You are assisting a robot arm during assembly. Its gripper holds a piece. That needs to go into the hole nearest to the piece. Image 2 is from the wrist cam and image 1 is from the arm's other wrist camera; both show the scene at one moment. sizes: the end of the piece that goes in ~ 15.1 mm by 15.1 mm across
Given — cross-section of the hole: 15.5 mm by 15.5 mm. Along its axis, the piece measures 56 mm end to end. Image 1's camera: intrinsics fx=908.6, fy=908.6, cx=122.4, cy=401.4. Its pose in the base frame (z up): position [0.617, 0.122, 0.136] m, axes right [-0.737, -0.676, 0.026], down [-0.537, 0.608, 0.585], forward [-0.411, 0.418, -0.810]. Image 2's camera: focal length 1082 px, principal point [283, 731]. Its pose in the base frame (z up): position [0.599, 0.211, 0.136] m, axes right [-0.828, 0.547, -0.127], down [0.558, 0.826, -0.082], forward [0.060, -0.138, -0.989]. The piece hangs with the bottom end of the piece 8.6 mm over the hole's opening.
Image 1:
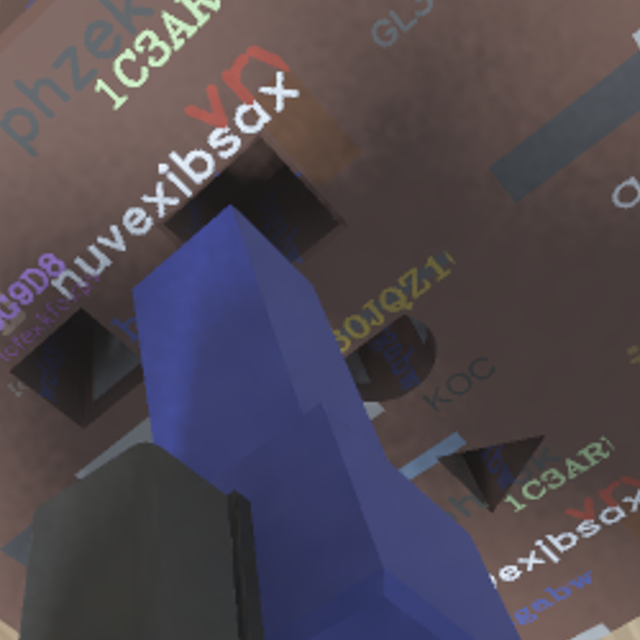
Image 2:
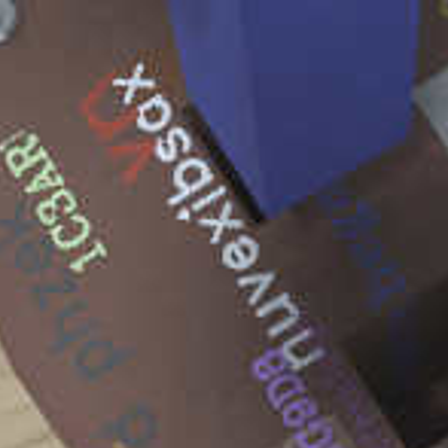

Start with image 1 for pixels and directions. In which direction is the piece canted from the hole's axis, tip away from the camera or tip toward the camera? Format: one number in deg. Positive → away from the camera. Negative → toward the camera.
-4
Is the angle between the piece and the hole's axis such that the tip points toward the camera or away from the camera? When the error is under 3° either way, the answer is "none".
Toward
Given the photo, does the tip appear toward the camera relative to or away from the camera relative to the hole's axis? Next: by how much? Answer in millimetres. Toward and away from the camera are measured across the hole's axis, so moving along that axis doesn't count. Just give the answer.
Away, 2.1 mm
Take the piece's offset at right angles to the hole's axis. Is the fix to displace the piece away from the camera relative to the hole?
No
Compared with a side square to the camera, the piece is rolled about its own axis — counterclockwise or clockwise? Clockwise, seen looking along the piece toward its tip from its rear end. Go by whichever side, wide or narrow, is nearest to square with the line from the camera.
Counterclockwise
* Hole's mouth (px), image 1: [253, 226]
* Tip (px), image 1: [222, 287]
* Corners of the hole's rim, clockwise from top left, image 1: [163, 226], [261, 138], [341, 225], [245, 304]
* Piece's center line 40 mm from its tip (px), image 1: [295, 543]
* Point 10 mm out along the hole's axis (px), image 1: [265, 263]
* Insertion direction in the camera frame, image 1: [-0.03, -0.59, 0.81]
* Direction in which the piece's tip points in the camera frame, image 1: [-0.06, -0.63, 0.77]
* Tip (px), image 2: [297, 113]
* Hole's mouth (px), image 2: [282, 121]
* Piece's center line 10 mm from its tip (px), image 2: [290, 32]
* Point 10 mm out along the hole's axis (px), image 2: [268, 51]
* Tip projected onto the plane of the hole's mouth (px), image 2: [306, 168]
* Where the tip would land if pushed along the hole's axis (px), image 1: [214, 253]
